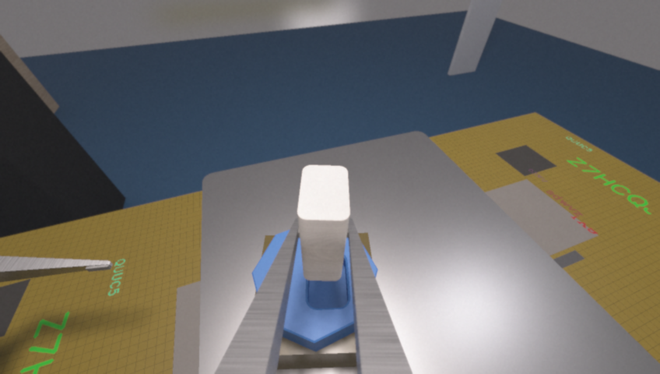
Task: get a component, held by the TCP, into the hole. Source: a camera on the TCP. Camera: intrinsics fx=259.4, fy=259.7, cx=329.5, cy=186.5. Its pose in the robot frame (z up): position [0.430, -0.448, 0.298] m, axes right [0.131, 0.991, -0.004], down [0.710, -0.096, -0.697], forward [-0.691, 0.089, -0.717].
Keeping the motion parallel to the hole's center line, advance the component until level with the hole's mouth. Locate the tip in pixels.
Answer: [323, 274]
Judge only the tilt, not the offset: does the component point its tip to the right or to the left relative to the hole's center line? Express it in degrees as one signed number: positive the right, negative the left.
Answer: -2
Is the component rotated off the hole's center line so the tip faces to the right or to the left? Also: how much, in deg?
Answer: 2° left
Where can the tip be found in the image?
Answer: [323, 254]
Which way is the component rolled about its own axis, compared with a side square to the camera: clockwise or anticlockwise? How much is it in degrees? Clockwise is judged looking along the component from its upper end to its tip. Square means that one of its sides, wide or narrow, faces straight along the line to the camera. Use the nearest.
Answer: 0°
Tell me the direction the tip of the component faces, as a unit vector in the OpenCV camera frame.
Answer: [-0.03, 0.70, 0.72]
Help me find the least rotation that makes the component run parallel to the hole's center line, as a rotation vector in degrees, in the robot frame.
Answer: [2, 0, 0]
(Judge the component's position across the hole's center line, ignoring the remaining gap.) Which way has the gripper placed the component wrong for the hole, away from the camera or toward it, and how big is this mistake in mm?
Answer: Away from the camera, 3 mm.
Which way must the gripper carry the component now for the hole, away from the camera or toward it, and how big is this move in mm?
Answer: Toward the camera, 3 mm.
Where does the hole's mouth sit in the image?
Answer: [327, 278]
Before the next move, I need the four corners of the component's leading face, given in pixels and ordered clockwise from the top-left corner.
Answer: [306, 230], [340, 231], [341, 281], [302, 280]
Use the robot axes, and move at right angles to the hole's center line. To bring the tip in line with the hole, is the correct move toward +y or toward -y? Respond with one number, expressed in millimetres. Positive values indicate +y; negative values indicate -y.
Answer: +3
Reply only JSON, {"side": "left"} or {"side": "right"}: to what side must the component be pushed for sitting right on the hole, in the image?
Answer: {"side": "right"}
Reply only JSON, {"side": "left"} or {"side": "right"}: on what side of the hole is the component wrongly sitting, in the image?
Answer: {"side": "left"}
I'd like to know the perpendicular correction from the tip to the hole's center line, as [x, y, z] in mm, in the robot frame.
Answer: [3.4, 2.7, 0.0]
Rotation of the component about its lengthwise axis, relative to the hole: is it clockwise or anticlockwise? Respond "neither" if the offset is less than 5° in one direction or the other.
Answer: neither
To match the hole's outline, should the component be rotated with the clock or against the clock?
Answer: against
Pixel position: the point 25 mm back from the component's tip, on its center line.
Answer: [323, 235]
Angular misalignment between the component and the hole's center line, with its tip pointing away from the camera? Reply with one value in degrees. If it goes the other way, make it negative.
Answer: 0
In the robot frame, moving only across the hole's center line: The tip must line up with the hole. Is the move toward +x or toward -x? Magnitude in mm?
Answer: 3 mm +x
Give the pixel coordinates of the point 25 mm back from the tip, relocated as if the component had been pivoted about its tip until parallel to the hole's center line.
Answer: [322, 235]
